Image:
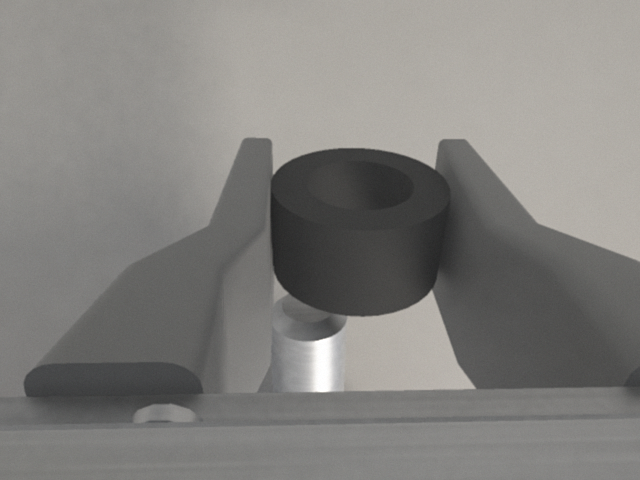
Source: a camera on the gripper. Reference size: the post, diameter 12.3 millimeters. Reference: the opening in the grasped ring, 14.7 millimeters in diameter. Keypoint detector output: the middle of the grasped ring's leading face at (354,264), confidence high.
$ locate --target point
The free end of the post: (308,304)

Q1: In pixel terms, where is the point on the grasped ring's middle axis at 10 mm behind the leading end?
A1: (358,206)

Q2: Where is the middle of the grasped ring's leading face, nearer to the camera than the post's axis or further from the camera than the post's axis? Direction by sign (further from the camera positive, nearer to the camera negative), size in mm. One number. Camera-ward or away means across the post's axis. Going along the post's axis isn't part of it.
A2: 0.4

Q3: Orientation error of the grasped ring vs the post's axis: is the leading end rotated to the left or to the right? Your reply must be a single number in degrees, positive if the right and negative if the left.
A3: -1

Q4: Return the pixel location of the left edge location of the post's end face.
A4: (282,304)

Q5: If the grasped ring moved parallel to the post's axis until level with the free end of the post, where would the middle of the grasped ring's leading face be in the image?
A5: (352,304)

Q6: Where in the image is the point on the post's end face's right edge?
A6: (335,305)

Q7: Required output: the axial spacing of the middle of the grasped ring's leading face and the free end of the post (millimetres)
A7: 7.6
